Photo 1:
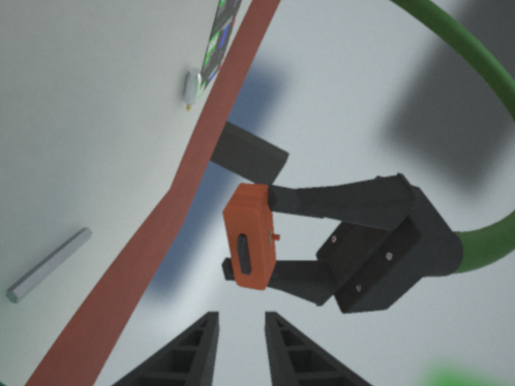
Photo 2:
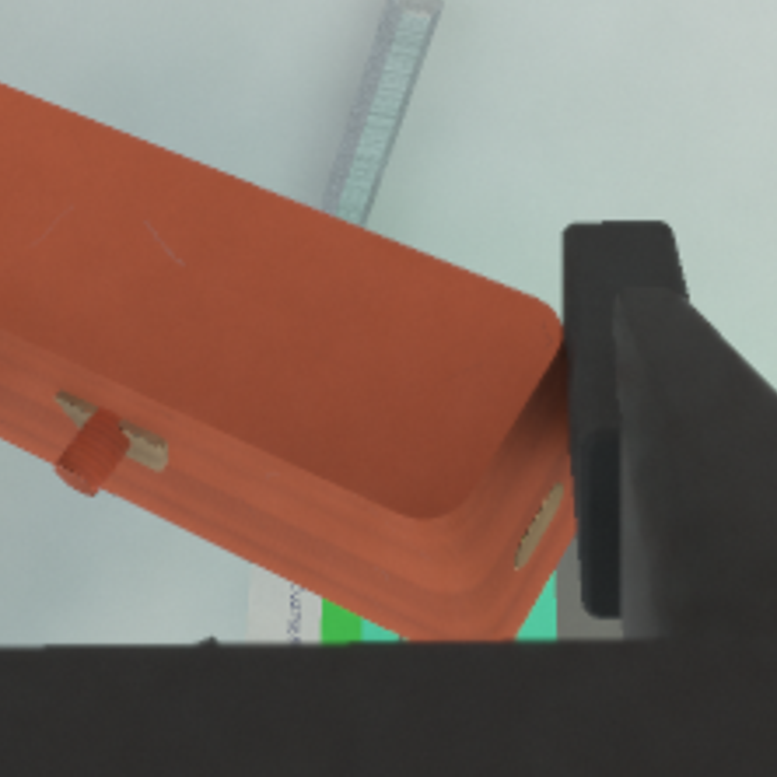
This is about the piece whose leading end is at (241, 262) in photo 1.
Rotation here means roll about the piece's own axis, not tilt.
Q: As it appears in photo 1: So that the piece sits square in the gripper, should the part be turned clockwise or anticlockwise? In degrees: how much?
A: 30° clockwise
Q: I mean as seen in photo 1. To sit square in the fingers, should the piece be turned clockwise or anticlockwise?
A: clockwise
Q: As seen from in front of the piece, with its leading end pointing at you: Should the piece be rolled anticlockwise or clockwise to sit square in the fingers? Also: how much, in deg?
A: 30° clockwise
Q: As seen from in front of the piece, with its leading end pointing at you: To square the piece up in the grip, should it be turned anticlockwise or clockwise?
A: clockwise
